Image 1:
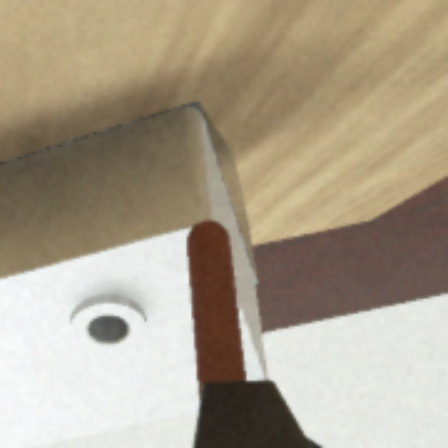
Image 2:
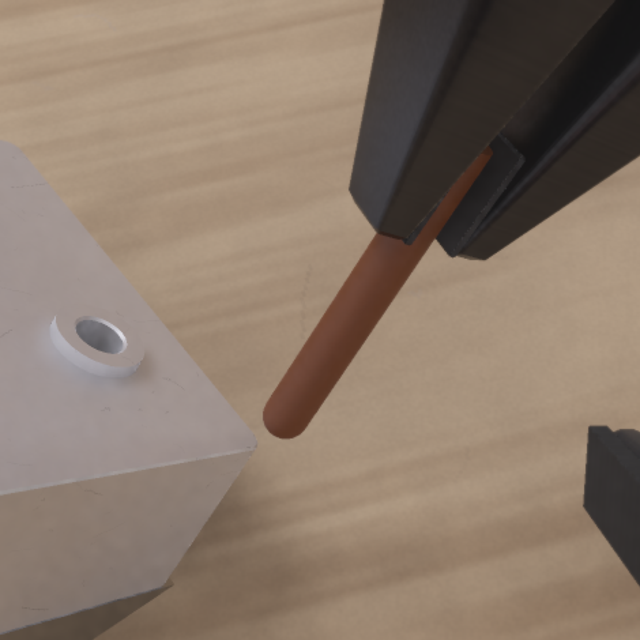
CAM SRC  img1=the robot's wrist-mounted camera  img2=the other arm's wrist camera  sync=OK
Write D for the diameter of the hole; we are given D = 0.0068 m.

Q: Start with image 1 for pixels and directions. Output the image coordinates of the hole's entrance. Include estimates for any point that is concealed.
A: [108, 330]
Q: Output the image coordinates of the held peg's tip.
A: [206, 227]
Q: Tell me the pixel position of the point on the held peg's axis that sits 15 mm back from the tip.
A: [214, 304]
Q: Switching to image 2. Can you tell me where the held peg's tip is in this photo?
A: [275, 432]
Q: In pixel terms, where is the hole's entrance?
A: [100, 334]
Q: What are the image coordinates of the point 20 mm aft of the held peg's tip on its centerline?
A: [350, 319]
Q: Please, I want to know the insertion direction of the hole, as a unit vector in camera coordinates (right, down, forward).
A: [-0.49, 0.74, 0.47]
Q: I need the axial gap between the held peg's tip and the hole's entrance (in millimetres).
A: 0.2
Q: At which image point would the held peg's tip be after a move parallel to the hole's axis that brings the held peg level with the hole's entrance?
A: [274, 433]
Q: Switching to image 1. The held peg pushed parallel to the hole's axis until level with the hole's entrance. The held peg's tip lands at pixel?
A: [206, 226]
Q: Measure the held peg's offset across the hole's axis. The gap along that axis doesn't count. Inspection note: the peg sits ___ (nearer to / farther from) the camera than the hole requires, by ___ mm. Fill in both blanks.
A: Nearer to, 21.1 mm
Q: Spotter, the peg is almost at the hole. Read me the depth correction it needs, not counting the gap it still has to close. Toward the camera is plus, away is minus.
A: -21.1 mm
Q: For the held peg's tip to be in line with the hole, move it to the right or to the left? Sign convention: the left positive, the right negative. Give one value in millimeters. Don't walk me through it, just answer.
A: 16.0
